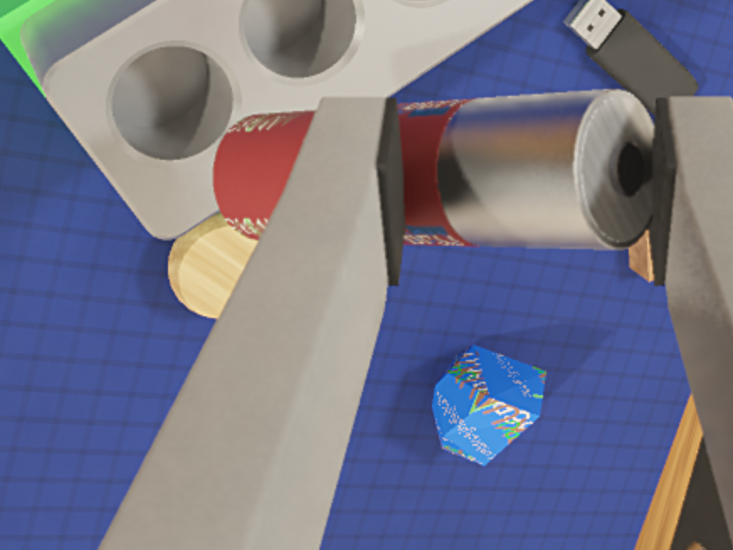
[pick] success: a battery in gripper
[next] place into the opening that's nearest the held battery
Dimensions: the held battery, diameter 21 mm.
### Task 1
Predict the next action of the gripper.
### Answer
Tilt the battery's tail end 28° to the left and 13° toward the bottom of the picture, pivoting on its tip. Shift the battery 6.6 mm to the left and 3.5 mm toward the top of the picture. Then slide it straight in.
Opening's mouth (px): (175, 105)
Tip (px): (262, 177)
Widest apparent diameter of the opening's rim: 122 px
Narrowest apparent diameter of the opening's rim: 113 px
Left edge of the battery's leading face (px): (211, 189)
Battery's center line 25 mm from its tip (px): (371, 174)
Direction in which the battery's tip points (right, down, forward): [-0.80, 0.02, 0.60]
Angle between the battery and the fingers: 63°
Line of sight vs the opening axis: 20°
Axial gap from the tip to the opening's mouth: 34.0 mm
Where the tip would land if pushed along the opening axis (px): (213, 118)
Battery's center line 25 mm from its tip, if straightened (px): (308, 232)
